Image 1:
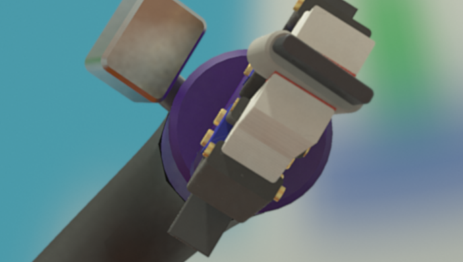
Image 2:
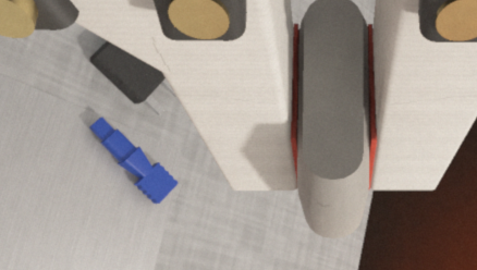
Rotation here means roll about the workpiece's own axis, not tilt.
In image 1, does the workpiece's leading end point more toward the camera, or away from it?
toward
